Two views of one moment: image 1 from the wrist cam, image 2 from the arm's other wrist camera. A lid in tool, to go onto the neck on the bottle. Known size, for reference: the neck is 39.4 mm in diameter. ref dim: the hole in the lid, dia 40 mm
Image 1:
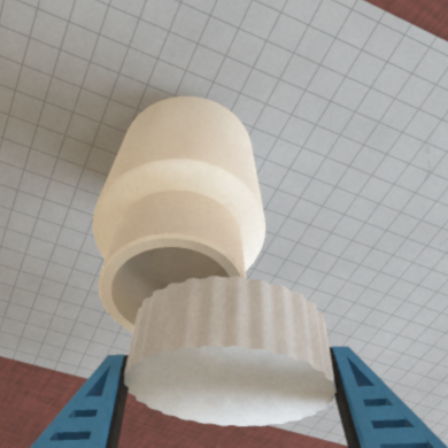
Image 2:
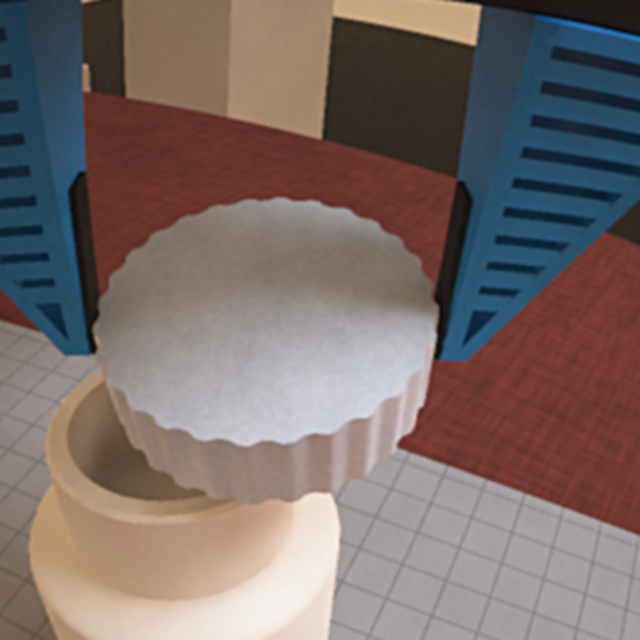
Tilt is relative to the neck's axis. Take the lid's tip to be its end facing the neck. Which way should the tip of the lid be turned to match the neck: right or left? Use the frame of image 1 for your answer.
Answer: Left
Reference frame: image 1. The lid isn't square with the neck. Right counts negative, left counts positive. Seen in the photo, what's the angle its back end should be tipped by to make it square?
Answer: -3°
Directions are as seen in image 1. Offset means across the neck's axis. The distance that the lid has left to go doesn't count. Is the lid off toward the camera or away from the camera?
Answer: toward the camera
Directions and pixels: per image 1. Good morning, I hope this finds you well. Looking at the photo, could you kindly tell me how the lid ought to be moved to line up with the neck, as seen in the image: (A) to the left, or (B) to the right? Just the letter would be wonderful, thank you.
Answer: A
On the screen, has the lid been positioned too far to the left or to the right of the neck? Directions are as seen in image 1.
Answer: It has been positioned too far to the right.
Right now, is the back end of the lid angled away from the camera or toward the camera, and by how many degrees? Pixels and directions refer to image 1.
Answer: Away from the camera, 13 degrees
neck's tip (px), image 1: (172, 294)
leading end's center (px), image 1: (230, 327)
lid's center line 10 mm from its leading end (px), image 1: (228, 374)
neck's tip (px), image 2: (171, 422)
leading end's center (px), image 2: (269, 367)
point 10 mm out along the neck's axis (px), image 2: (166, 370)
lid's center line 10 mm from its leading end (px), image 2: (265, 319)
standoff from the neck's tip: 10.3 mm
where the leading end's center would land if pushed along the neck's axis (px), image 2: (268, 421)
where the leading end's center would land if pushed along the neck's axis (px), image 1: (228, 291)
